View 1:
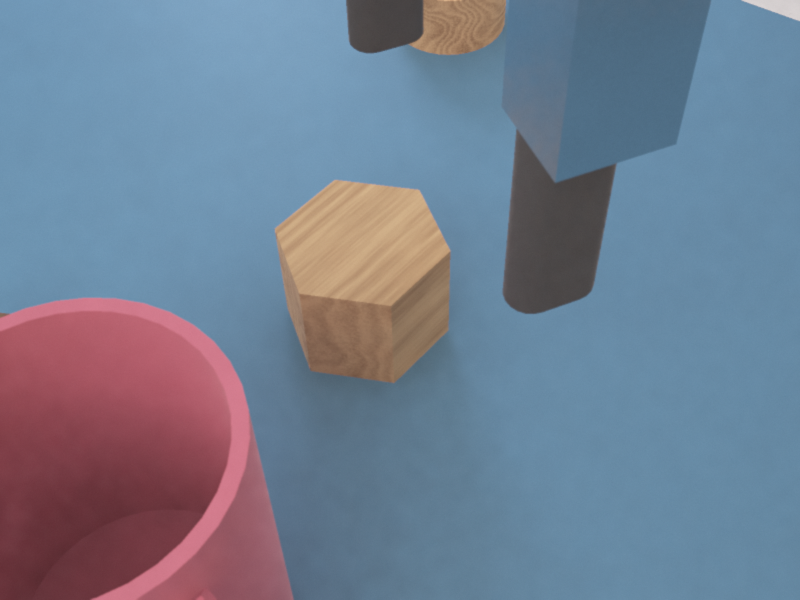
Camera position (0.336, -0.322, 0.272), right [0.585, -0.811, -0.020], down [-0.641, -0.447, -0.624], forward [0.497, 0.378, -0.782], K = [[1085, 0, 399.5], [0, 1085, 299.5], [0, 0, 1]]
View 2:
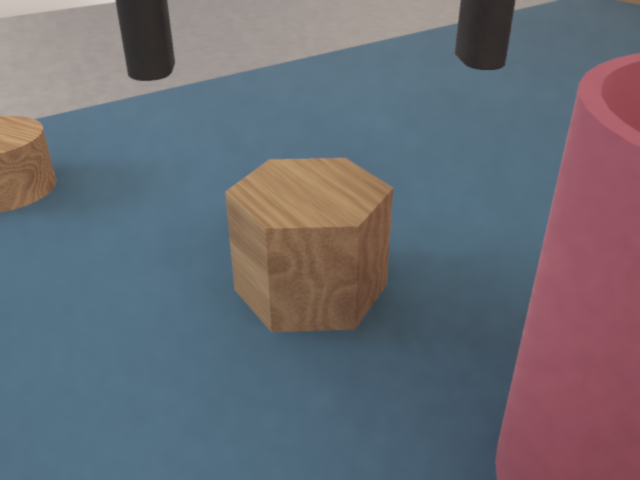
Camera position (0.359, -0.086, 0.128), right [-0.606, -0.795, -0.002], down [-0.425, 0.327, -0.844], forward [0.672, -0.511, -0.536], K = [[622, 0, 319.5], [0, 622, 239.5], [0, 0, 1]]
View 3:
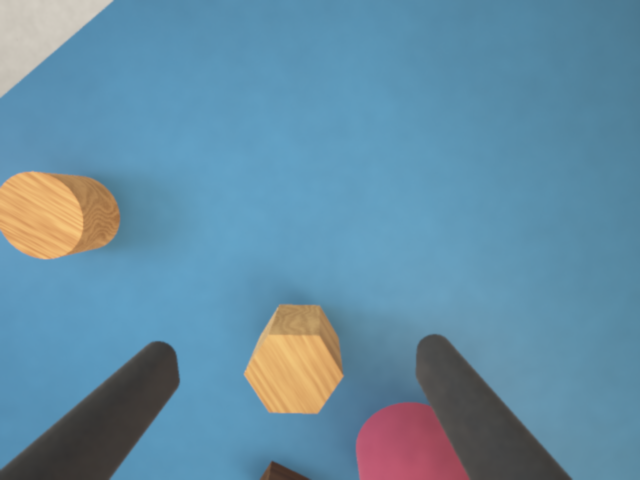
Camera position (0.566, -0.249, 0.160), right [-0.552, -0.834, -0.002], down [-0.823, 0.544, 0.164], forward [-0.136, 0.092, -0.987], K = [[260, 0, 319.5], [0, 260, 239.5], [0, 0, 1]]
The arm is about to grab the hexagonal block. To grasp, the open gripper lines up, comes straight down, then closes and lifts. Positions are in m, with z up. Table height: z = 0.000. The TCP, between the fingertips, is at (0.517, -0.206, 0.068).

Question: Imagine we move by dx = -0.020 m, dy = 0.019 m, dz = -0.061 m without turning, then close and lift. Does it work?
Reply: Yes.

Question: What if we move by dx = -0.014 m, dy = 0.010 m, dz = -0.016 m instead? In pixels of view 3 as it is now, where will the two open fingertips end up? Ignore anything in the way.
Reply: (199, 378) and (398, 373)

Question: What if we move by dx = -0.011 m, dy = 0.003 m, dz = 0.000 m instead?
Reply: (189, 391) and (421, 386)
